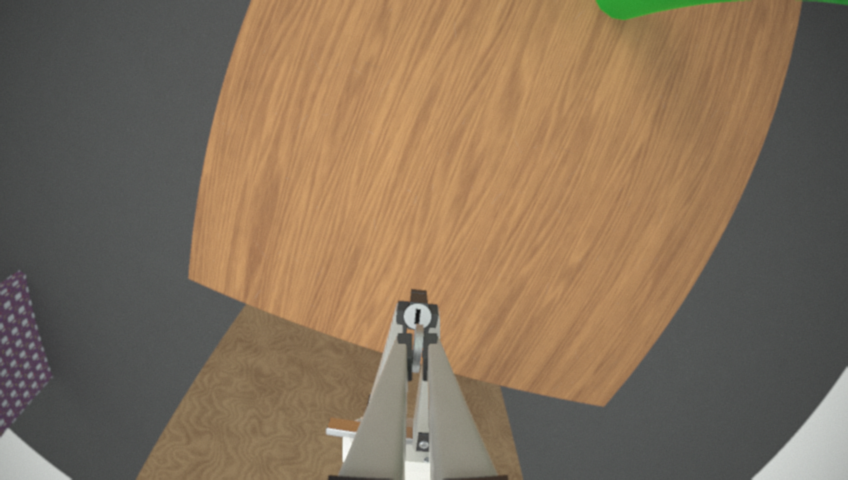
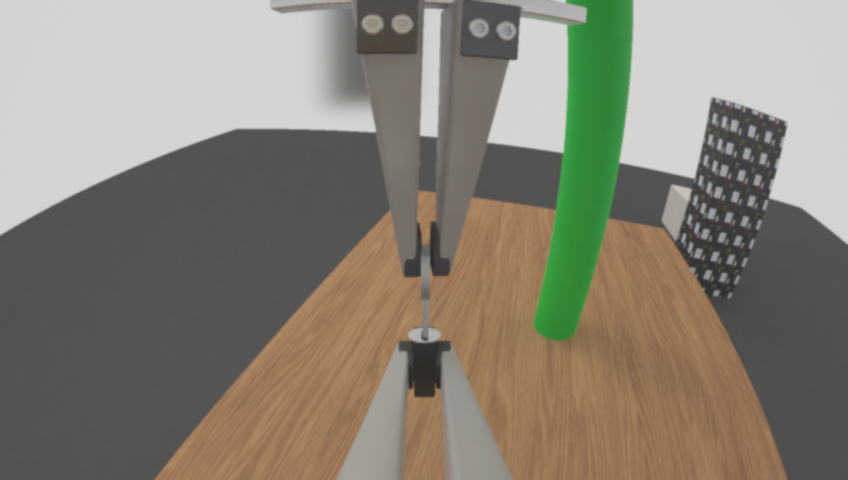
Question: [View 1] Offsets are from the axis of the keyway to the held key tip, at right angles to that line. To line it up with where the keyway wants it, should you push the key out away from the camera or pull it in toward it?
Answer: Pull in

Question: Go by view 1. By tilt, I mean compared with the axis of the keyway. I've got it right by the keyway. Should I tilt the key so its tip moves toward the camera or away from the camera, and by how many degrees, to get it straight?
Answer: Tip toward the camera, 4°

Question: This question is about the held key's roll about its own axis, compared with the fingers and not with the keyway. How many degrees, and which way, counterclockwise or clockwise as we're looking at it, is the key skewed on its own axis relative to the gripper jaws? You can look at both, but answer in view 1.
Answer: 6 degrees clockwise
